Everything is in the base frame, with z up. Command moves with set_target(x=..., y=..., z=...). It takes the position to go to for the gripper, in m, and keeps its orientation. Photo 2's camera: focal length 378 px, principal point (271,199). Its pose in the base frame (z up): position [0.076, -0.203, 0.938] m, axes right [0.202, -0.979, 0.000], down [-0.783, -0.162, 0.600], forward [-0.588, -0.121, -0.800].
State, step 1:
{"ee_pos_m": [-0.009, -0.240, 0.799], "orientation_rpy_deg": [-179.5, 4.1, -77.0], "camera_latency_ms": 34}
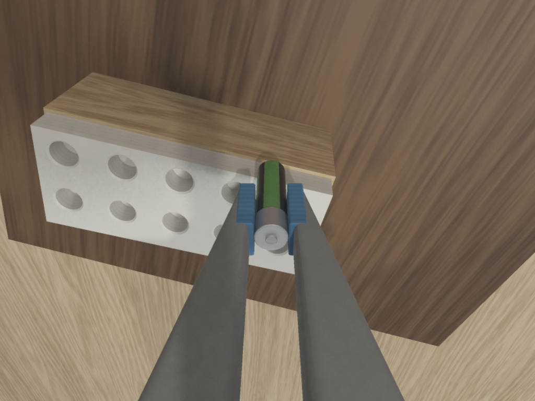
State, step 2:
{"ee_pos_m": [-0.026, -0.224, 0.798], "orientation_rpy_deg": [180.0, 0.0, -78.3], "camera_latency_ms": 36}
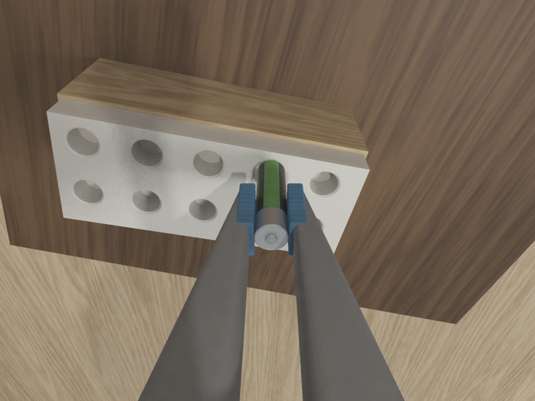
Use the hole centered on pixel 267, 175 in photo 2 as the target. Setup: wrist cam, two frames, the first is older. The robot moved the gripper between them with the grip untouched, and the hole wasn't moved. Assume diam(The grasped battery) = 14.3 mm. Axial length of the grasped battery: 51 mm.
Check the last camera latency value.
36 ms
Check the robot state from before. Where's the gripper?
[-0.026, -0.224, 0.798]
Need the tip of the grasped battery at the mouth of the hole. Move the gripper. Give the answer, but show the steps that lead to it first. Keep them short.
Now at [-0.026, -0.224, 0.798]
Move by [-0.003, 0.002, -0.001]
x: -0.026 - 0.003 = -0.029
y: -0.224 + 0.002 = -0.222
z: 0.798 - 0.001 = 0.797
Answer: set_target(x=-0.029, y=-0.222, z=0.797)
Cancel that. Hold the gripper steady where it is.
set_target(x=-0.026, y=-0.224, z=0.798)
